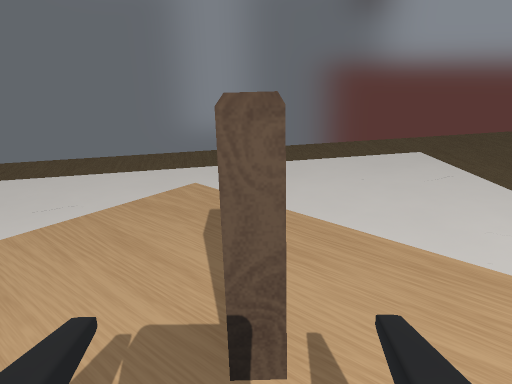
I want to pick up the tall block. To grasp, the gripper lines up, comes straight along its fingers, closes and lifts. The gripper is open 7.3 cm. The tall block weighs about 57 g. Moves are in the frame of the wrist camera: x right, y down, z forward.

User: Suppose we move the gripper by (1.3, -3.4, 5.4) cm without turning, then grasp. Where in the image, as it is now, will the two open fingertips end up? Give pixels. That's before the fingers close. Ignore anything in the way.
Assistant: (180, 192) and (369, 189)

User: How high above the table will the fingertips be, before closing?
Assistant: 6.6 cm

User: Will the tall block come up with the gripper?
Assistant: Yes.

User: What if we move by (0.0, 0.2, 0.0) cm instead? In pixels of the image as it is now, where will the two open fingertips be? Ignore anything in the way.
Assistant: (97, 330) and (375, 328)

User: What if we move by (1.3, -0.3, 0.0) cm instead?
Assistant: (147, 310) and (426, 308)

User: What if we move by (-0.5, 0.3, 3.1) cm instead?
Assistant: (116, 304) and (334, 302)

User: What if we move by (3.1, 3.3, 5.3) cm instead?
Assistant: (227, 364) and (417, 364)

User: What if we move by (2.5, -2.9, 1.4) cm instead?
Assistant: (198, 209) and (448, 205)

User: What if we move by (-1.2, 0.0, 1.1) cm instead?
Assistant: (70, 310) and (321, 308)
